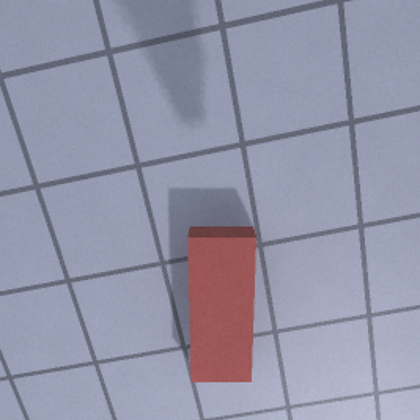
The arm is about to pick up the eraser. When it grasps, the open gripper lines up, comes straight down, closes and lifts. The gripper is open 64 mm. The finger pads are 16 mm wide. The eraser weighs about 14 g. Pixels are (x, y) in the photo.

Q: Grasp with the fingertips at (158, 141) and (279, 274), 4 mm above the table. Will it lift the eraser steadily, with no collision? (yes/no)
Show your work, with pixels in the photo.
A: Way in: clear.
The fingers overlap it by 8 mm from their tips.
They only catch its edge, so the first finger pushes it aside.
Answer: no
